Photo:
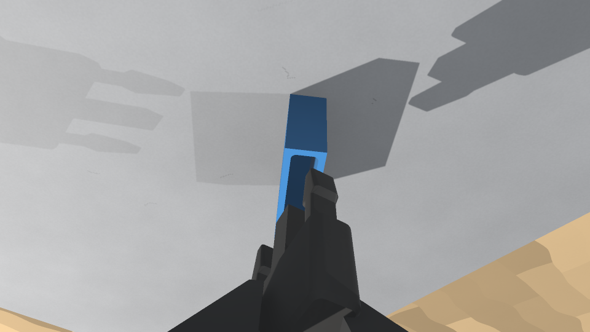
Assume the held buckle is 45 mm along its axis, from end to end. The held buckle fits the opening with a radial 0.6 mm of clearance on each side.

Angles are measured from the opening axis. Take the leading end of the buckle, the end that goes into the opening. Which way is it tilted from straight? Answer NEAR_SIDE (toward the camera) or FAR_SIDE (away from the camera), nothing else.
FAR_SIDE

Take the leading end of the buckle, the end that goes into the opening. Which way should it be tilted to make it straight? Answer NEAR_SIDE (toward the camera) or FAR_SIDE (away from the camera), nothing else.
NEAR_SIDE

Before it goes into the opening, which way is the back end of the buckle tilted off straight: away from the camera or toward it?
The back end is tilted 12° toward the camera.

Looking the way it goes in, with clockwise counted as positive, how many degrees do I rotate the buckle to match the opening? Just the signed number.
-22

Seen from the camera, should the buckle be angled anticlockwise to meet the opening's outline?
Yes

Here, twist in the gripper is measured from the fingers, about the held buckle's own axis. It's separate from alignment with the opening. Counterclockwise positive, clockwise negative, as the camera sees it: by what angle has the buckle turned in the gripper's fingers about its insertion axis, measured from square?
-22°

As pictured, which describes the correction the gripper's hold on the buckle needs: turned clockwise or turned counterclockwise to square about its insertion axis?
It needs to be turned counterclockwise.

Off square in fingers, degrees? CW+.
+22°

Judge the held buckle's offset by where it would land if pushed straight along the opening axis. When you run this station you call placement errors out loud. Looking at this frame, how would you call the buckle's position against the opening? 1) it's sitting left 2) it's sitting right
1

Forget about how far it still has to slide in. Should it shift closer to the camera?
No

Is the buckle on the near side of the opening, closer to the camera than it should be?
Yes

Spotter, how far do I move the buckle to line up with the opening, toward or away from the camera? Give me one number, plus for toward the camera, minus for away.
-9.4 mm
